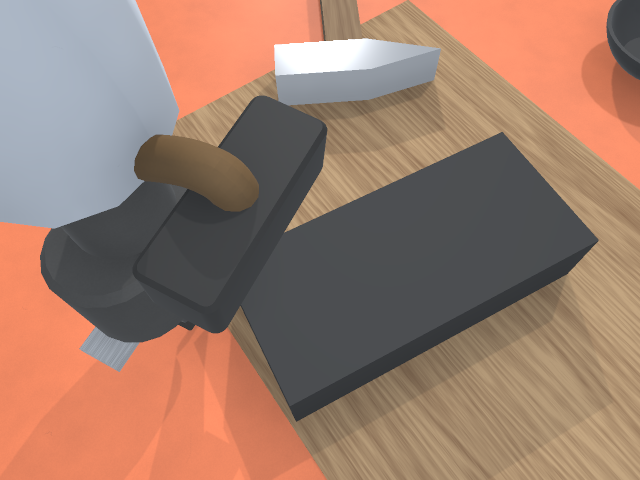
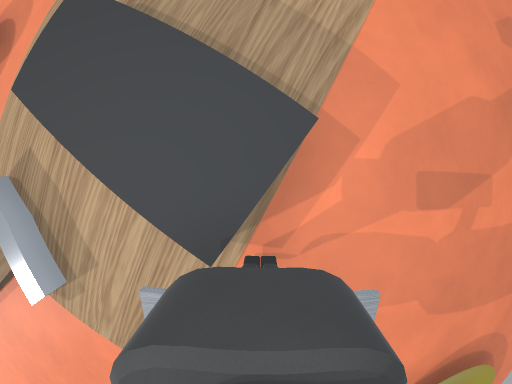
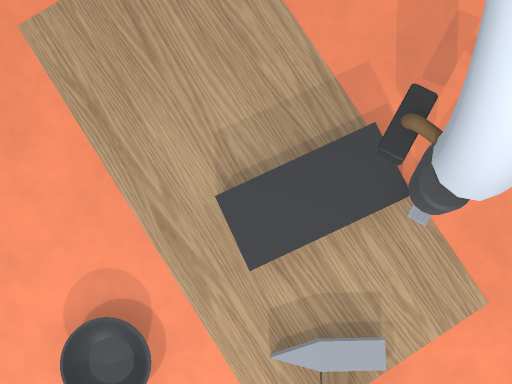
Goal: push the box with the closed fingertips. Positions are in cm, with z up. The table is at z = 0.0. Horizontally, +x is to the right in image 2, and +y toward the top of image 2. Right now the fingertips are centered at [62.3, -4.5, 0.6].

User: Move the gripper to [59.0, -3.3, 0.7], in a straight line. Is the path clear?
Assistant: No.

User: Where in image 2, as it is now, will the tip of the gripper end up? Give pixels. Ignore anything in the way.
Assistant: [208, 244]
